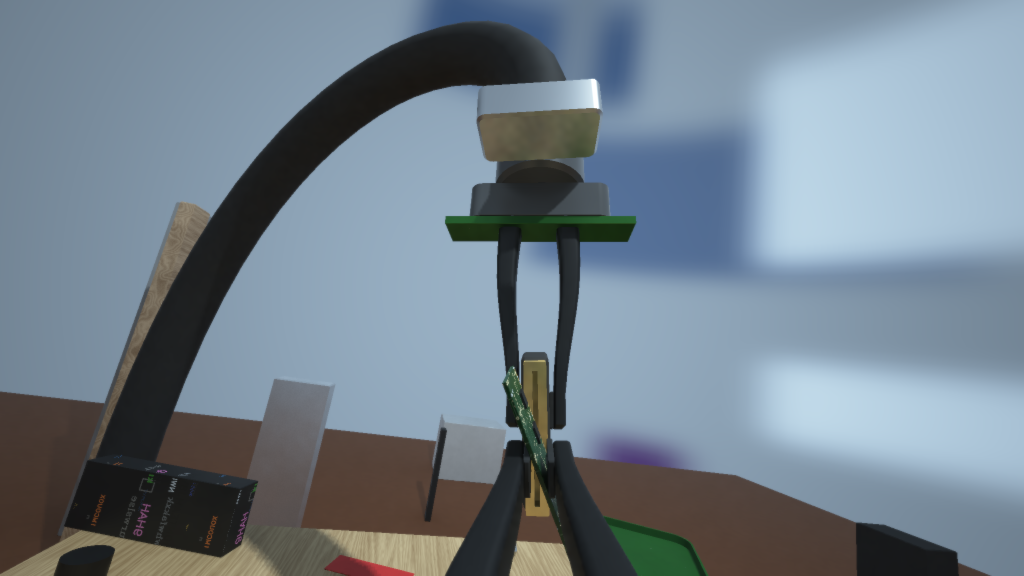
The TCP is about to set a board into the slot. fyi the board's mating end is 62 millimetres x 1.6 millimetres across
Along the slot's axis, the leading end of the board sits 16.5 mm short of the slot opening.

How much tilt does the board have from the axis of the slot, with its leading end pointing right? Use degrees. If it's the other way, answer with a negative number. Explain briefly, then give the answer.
Leading end at [537, 433]
30 mm back along its center line: [538, 459]
If it were straight, that would be at [538, 459]
The difference has a component of 0.0 px right
At about 2.82 px/mm, that's 0.0 / 2.82 = 0.0 mm
Its tail end leans asin(0.0 / 30) = 0° that way
Final answer: 0
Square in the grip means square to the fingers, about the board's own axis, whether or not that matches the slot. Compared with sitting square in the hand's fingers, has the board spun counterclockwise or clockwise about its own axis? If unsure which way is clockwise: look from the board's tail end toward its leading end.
counterclockwise
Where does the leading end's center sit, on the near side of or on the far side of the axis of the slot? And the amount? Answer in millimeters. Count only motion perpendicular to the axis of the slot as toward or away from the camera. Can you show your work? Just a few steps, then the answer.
Leading end at [537, 433], slot at [536, 437]
Gap along the axis ≈ 16.5 mm
Pushed straight in, it lands at [537, 423]
Its miss has a component of 14.8 px to the near side
Scale that way ≈ 2.15 px/mm
Offset = 14.8 / 2.15 = 6.9 mm
Final answer: 6.9 mm to the near side
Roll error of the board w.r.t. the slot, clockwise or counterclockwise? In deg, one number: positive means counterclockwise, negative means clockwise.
20
